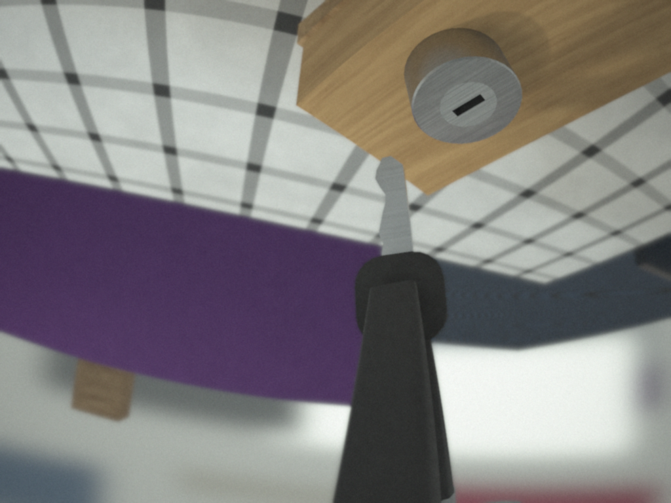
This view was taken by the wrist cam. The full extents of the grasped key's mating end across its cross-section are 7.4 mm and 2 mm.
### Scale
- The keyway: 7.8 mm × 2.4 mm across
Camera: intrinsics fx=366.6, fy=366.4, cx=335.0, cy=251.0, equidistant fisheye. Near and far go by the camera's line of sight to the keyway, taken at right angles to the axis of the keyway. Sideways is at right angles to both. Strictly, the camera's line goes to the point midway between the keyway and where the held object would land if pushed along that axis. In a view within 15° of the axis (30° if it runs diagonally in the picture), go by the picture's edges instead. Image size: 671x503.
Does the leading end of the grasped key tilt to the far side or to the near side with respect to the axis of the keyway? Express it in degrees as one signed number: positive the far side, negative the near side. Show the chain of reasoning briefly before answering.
If it were straight, the grasped key would be seen about 48° from end-on
It's seen about 59° from end-on
Its rear end leans 59 - 48 = 11° to the far side, so its leading end points to the near side
Answer: -11
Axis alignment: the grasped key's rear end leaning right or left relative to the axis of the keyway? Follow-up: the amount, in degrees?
left, 2°
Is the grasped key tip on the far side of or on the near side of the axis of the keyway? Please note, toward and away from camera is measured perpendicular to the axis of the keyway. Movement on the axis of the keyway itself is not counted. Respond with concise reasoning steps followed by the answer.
Leading end at (387, 158), keyway at (468, 105)
Gap along the axis ≈ 2.0 mm
Pushed straight in, it lands at (386, 153)
Its miss has a component of 31.0 px to the far side
Scale that way ≈ 2.99 px/mm
Offset = 31.0 / 2.99 = 10.4 mm
Answer: far side
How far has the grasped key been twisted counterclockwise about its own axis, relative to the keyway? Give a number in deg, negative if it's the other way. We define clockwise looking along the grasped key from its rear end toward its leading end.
-25
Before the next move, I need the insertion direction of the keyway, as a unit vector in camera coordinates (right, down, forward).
[0.00, -0.89, 0.46]
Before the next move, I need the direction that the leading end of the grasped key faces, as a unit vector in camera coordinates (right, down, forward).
[-0.03, -0.95, 0.30]
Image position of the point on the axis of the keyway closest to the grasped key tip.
(470, 110)
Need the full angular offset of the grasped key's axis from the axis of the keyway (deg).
11°
